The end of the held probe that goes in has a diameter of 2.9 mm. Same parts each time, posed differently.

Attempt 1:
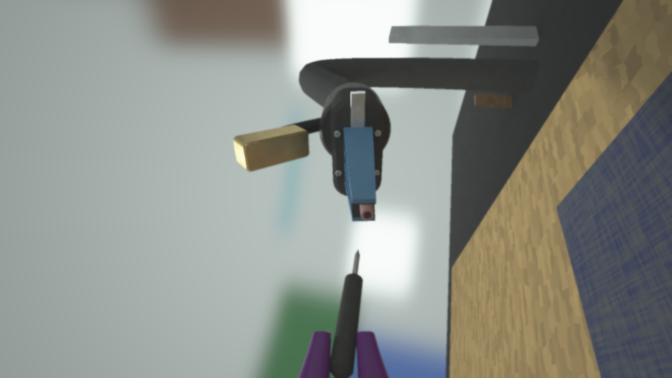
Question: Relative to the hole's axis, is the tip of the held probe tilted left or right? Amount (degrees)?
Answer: Right, 8°
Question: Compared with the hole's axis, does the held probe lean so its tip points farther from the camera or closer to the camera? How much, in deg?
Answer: Closer, 1°
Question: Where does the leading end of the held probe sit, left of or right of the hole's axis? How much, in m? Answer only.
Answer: Left, 0.0065 m
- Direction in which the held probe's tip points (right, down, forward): [0.14, -0.51, 0.85]

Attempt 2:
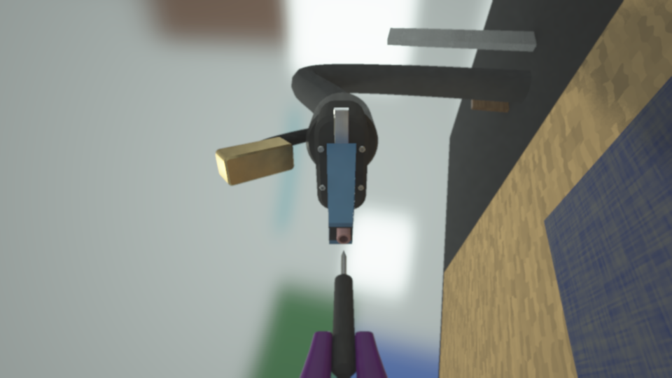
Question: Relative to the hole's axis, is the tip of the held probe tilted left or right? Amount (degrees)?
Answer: 0°
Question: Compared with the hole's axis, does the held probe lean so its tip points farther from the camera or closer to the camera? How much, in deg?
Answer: 0°
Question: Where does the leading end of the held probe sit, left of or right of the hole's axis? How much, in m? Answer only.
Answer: 0.0000 m
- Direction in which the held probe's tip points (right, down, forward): [0.00, -0.49, 0.87]

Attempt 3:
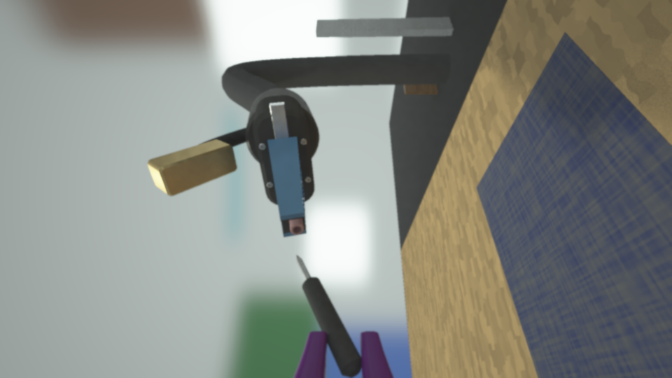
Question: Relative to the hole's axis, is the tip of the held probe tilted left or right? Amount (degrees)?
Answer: Left, 14°
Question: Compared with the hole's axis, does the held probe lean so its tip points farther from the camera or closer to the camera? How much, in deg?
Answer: Closer, 1°
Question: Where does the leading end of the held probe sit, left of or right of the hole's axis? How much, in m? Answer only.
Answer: Left, 0.0018 m
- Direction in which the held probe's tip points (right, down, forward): [-0.44, -0.47, 0.77]

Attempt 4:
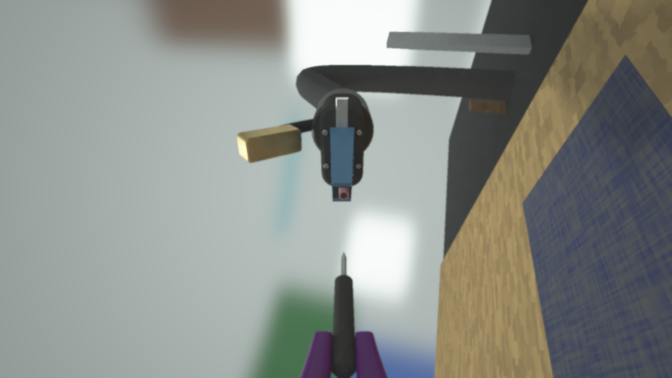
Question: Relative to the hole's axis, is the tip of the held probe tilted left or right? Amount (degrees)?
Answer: 0°
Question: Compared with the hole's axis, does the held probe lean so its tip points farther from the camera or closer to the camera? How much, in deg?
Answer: Farther, 1°
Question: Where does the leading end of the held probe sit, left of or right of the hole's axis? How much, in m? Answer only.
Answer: Left, 0.0001 m
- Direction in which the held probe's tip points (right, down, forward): [0.00, -0.47, 0.88]

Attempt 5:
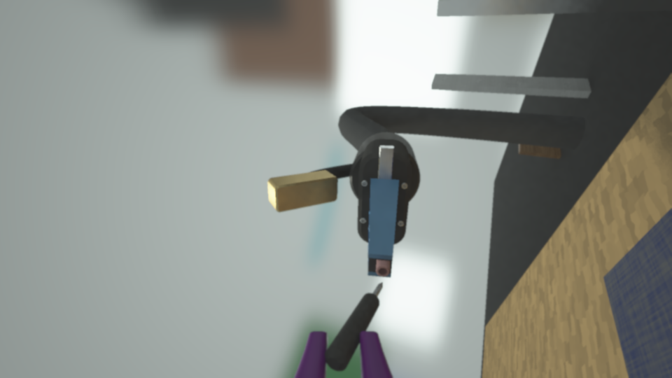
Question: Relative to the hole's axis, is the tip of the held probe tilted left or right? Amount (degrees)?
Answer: Right, 14°
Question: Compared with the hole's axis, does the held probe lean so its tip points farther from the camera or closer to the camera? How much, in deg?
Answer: Farther, 13°
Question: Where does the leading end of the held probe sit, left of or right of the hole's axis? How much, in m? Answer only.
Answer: 0.0000 m
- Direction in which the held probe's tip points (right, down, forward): [0.38, -0.14, 0.91]

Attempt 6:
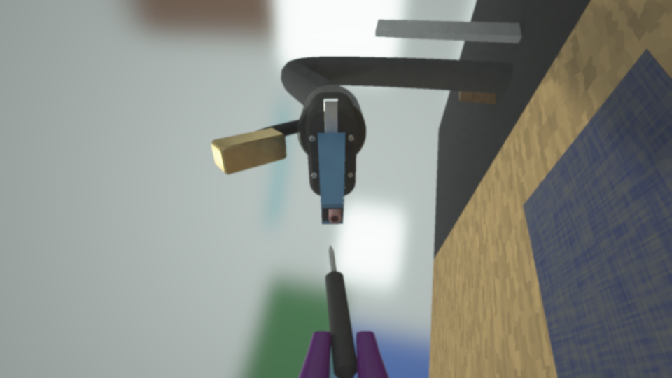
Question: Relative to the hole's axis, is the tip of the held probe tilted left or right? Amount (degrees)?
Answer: Left, 5°
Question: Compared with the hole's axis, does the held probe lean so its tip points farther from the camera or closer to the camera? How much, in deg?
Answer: Closer, 3°
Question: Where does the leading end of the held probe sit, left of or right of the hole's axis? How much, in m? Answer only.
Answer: Left, 0.0027 m
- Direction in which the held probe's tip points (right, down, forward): [-0.13, -0.56, 0.82]

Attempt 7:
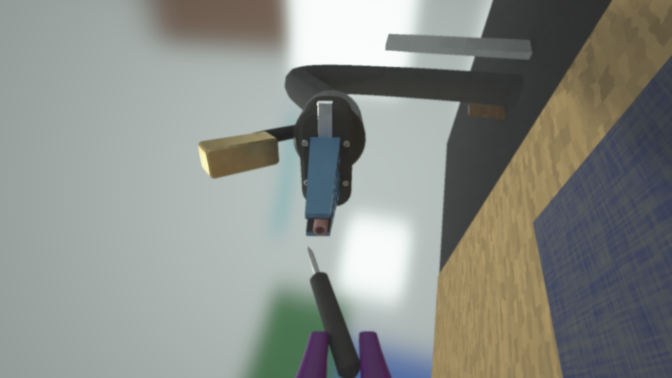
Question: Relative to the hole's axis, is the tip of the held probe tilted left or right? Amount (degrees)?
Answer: Left, 20°
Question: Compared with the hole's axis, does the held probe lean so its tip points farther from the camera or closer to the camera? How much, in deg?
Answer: Closer, 4°
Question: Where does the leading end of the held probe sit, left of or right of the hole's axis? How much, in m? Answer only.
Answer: Left, 0.0049 m
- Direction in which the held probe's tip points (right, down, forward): [-0.33, -0.55, 0.77]

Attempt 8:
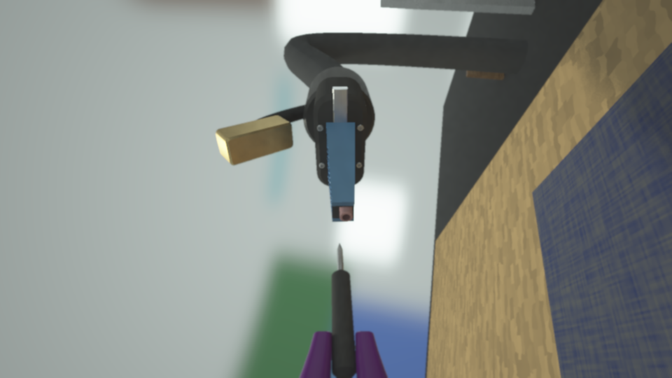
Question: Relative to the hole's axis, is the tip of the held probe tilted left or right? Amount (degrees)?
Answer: Left, 1°
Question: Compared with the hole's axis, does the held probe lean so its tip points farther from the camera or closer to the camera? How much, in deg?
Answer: 0°
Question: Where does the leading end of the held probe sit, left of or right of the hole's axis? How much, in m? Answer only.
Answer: Left, 0.0041 m
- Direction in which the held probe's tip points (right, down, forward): [-0.04, -0.58, 0.81]
